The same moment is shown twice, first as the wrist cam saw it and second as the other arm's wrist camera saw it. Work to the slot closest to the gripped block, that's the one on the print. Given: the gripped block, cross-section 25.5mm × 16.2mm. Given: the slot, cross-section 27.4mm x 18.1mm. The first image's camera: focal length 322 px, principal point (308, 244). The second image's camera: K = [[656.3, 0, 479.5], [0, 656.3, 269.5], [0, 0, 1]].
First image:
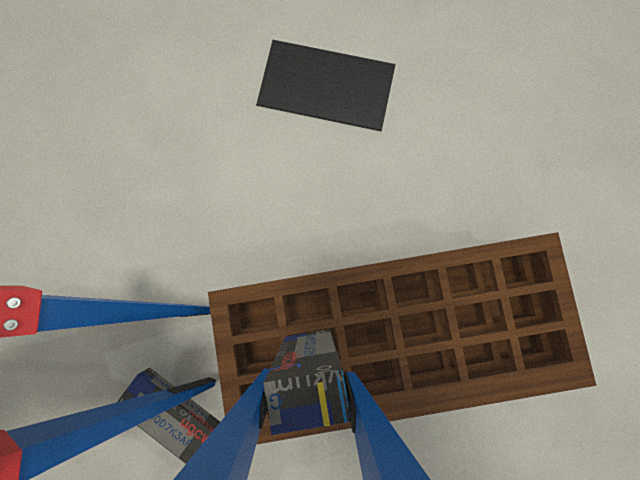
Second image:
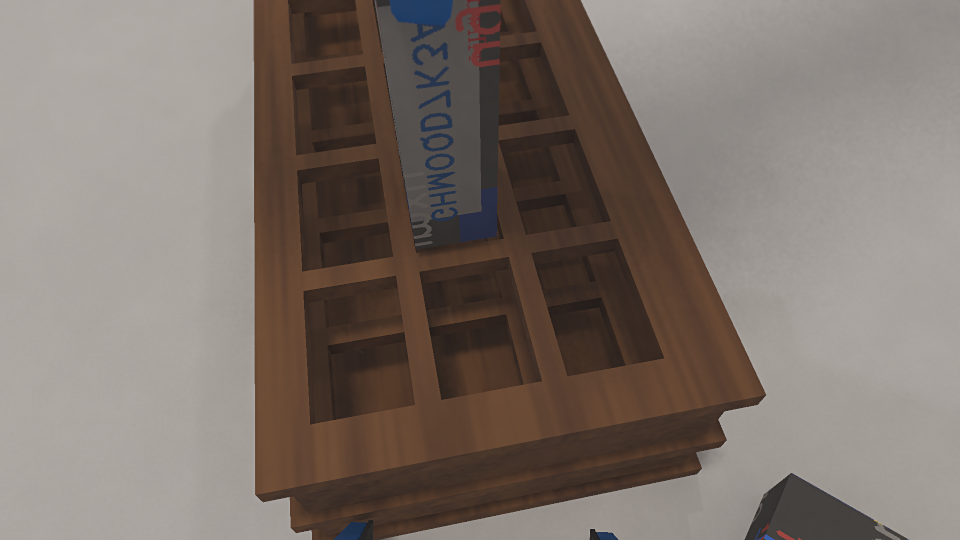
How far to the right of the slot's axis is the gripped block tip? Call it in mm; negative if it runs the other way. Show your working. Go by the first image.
Tip at (310, 347), slot at (314, 347)
Gap along the axis ≈ 2.8 mm
Pushed straight in, it lands at (310, 346)
Its miss has a component of 4.3 px left
Scale that way ≈ 1.76 px/mm
Offset = 4.3 / 1.76 = 2.4 mm
=> -2.4
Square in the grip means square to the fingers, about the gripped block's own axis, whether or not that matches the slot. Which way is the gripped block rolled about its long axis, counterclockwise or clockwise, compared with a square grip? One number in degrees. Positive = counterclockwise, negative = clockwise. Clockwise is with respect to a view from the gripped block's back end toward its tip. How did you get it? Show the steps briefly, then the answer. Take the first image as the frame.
Across its tip, its midline runs from (287, 351) to (332, 343)
Square in the fingers, that would run from (287, 346) to (333, 348)
So it's rolled about 12° counterclockwise
=> 12
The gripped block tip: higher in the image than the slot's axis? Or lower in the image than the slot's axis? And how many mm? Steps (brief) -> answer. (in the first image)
Tip at (310, 347), slot at (314, 347)
Gap along the axis ≈ 2.8 mm
Pushed straight in, it lands at (310, 346)
Its miss has a component of 0.8 px toward the top of the picture
Scale that way ≈ 1.8 px/mm
Offset = 0.8 / 1.8 = 0.4 mm
=> 0.4 mm higher
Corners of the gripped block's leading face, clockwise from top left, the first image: (285, 336), (330, 328), (335, 358), (290, 365)
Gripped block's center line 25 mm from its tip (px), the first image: (309, 358)
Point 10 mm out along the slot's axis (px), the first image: (314, 351)
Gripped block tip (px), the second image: (446, 195)
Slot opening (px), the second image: (449, 194)
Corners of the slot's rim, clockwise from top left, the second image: (399, 155), (478, 143), (503, 238), (415, 253)
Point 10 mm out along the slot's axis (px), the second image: (446, 162)
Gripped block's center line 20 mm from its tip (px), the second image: (440, 124)
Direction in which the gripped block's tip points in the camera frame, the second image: [0.01, 0.55, 0.83]
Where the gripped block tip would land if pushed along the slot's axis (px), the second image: (446, 203)
